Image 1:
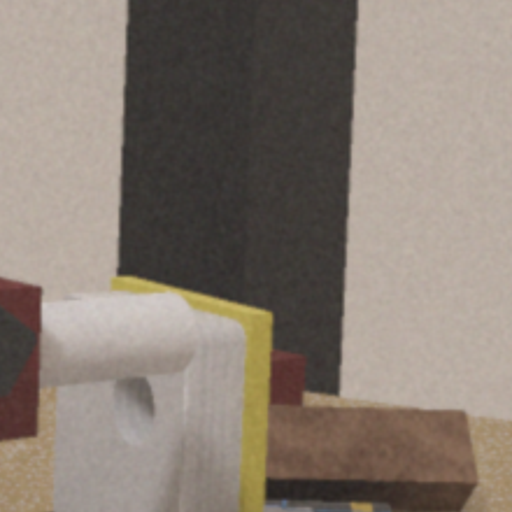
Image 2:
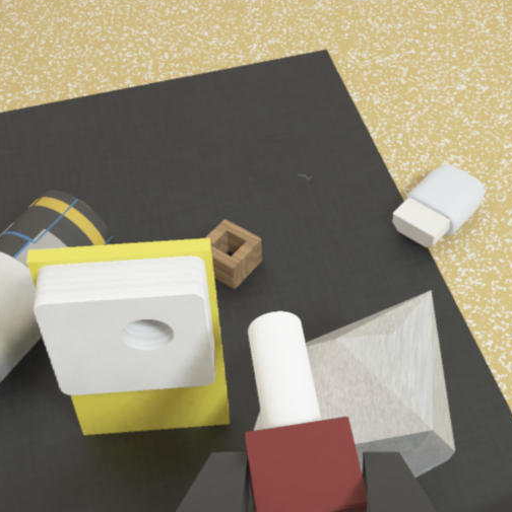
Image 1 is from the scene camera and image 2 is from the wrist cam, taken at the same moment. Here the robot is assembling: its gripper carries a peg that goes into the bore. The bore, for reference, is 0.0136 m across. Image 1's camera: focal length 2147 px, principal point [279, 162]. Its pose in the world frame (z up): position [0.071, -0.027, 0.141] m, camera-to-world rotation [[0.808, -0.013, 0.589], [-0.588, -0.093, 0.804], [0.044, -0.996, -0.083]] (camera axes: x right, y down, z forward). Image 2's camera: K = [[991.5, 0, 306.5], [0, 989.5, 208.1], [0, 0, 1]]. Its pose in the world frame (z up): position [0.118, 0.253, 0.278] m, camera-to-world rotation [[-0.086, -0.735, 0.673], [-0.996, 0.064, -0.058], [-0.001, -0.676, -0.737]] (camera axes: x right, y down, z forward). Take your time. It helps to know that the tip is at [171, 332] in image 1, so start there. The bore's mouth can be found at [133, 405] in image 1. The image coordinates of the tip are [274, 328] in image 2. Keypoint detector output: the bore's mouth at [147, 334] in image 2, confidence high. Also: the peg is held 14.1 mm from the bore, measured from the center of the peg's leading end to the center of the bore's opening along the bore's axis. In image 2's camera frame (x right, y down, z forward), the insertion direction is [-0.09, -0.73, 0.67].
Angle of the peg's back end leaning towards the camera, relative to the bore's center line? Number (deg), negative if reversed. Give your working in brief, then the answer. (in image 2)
Tip at [274, 328]
30 mm back along its center line: [295, 440]
If it were straight, that would be at [283, 441]
The difference has a component of 0.0 px closer to the camera
At about 2.35 px/mm, that's 0.0 / 2.35 = 0.0 mm
Its back end leans asin(0.0 / 30) = 0° that way
Answer: 0
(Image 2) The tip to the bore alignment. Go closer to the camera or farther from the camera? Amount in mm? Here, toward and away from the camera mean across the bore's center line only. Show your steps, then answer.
Image 2: tip at [274, 328], bore at [147, 334]
Image 1: tip at [171, 332], bore at [133, 405]
Let g be the gap along the axis, d the offset away from image 2's camera, and s the offset to the right in image 2
s ≈ 31.2 mm
In image 2 it looks -1.8 mm out along the axis: 0.81 g + 0.58 d - 0.04 s = -1.8
In image 1 it looks -10.7 mm across the axis (down is positive): 0.96 d + 0.29 s = -10.7
Solving: g = 14.0 mm, d = -20.6 mm
Answer: 20.6 mm farther
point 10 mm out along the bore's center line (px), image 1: [83, 410]
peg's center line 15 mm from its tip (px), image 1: [93, 340]
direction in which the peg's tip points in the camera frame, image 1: [0.75, -0.03, 0.66]
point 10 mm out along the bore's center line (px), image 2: [146, 367]
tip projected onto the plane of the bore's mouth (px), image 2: [270, 281]
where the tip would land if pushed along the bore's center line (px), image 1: [245, 327]
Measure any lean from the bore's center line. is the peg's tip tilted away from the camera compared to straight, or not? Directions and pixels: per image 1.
yes
